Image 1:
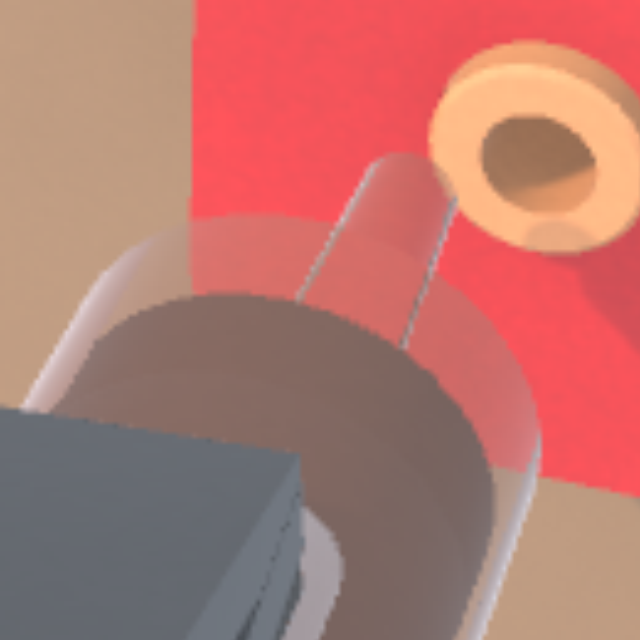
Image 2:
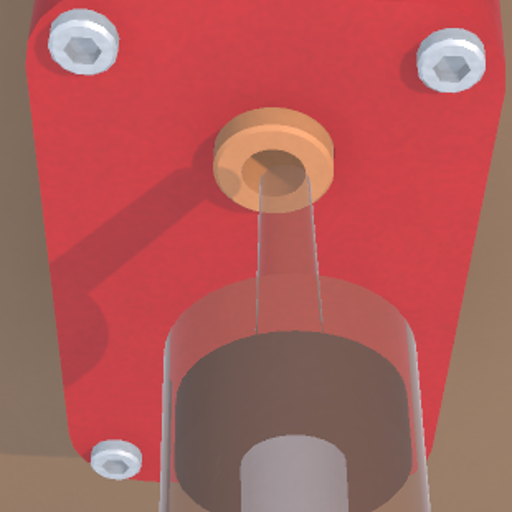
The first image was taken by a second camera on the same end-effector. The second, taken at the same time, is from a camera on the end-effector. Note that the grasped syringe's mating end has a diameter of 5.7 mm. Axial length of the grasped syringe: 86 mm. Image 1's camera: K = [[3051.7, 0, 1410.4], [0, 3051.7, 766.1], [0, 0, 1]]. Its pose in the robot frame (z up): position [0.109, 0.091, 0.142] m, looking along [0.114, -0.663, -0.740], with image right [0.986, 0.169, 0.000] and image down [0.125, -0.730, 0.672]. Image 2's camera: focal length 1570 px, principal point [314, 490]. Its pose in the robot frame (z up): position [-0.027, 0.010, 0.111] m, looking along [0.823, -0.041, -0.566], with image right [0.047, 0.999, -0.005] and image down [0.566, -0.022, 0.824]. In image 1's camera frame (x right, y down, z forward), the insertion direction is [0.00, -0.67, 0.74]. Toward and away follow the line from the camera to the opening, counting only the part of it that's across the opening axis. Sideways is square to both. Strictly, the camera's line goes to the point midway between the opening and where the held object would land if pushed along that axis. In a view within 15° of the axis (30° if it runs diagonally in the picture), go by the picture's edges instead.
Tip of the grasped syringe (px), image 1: [410, 192]
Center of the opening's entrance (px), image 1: [538, 165]
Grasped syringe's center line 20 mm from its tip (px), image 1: [308, 413]
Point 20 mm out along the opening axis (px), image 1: [450, 386]
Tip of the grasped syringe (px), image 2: [285, 183]
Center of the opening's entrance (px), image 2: [273, 173]
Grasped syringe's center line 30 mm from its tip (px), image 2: [293, 457]
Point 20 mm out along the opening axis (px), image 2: [268, 336]
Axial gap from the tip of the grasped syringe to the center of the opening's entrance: 6.4 mm
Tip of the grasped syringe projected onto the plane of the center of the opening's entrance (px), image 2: [286, 133]
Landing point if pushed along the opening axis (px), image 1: [440, 126]
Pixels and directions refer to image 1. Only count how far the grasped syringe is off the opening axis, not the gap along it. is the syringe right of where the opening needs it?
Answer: no
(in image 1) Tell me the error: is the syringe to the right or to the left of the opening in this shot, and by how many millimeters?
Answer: To the left, 5.2 millimeters
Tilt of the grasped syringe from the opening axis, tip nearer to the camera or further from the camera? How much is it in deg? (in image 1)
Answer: Further, 2°
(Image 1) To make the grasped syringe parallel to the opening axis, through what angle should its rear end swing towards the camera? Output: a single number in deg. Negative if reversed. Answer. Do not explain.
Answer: -2
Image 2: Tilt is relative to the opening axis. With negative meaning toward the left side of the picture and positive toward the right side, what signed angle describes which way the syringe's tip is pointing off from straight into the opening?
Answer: -2°
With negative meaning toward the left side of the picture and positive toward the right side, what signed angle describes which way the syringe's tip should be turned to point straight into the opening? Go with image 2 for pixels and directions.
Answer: +2°
